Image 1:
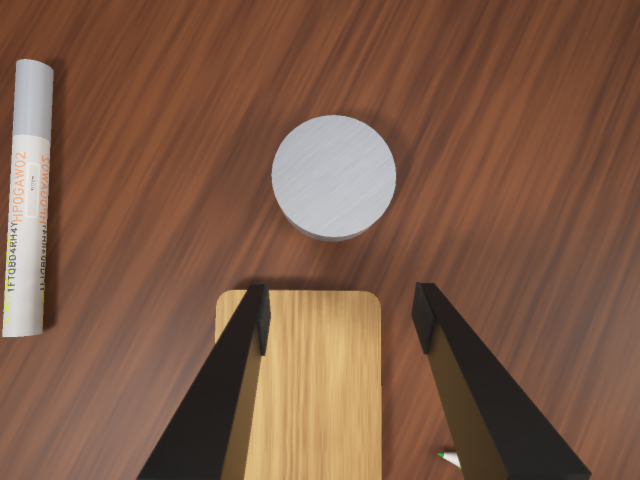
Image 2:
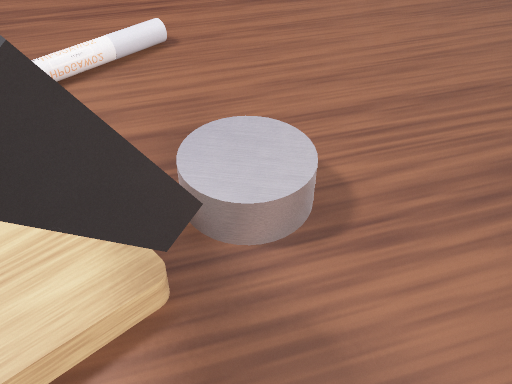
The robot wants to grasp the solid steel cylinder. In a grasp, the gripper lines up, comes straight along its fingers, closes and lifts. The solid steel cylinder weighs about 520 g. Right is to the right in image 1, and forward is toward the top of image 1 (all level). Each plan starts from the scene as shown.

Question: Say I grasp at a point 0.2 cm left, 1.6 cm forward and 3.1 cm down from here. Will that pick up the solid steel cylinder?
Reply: No

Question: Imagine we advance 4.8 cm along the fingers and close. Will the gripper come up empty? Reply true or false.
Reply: true

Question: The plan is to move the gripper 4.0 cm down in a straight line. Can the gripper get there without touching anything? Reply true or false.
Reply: false

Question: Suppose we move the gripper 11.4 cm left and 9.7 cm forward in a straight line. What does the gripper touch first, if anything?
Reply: Nothing
